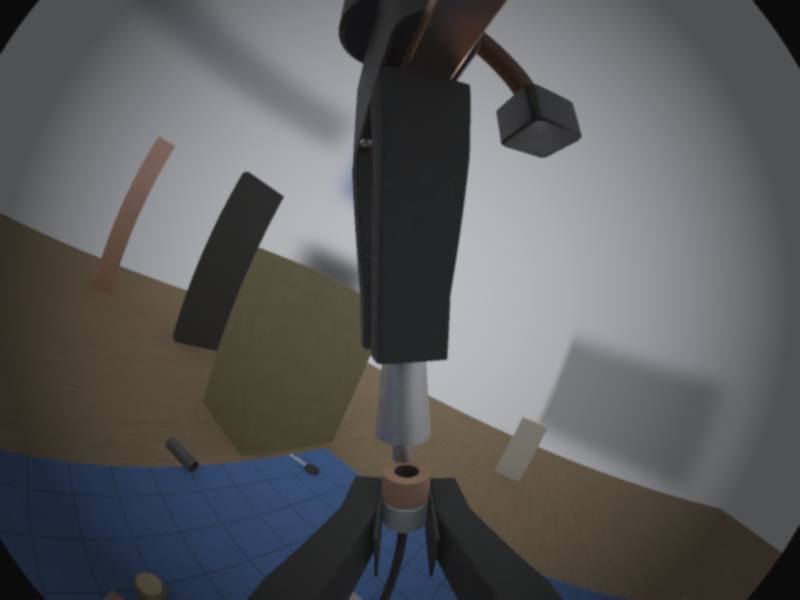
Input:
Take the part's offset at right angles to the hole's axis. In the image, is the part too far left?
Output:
Yes
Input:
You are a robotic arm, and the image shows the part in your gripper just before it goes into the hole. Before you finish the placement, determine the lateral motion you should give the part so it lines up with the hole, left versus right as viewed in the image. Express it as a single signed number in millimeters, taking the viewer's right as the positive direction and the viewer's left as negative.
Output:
+2 mm
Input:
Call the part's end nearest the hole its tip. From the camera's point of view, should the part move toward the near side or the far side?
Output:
Toward the near side.
